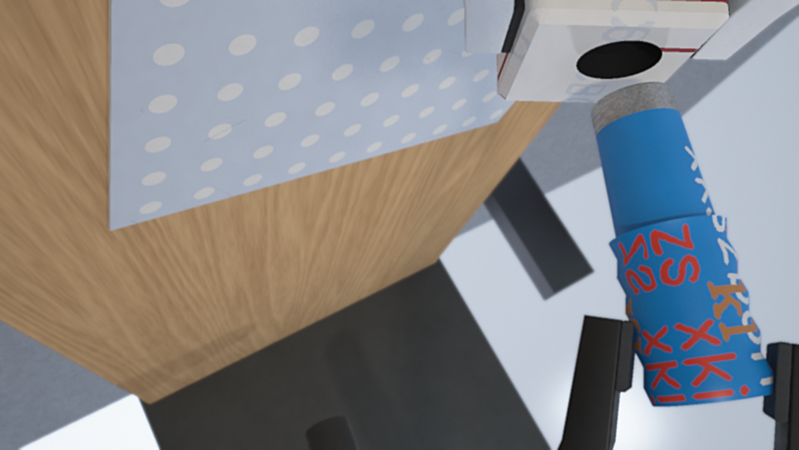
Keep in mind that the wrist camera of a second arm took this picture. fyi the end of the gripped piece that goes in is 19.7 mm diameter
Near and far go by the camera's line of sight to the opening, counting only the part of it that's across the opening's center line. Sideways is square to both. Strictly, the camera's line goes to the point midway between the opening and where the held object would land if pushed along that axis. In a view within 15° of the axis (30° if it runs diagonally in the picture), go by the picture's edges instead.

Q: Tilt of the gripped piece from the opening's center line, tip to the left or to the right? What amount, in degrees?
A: Left, 10.0°
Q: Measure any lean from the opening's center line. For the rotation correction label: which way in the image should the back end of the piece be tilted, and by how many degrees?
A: Left, 10.0°
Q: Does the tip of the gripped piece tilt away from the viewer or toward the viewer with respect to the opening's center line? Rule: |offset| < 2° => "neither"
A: neither
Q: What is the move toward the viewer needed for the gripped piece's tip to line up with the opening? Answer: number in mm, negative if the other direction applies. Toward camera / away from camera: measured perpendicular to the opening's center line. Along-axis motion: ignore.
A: 3.1
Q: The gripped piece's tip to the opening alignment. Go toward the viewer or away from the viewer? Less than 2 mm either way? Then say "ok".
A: Toward
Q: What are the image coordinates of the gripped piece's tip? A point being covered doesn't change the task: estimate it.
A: [630, 101]
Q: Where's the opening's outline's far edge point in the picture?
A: [619, 78]
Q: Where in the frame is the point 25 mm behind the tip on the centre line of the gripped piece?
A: [655, 196]
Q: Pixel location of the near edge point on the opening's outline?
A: [616, 41]
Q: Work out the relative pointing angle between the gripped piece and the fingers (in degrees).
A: 18.1°
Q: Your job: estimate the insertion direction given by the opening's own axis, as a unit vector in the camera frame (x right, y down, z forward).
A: [0.03, -0.98, 0.21]
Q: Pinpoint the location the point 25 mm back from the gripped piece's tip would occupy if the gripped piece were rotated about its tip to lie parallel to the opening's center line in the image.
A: [636, 199]
